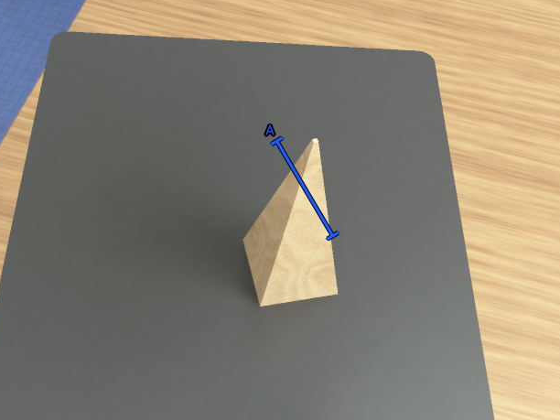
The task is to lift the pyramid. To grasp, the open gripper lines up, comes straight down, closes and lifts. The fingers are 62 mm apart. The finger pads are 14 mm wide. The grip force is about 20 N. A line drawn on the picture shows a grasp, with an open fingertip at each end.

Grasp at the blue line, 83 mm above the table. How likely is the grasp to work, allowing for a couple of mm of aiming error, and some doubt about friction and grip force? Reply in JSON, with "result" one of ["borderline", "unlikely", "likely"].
{"result": "likely"}
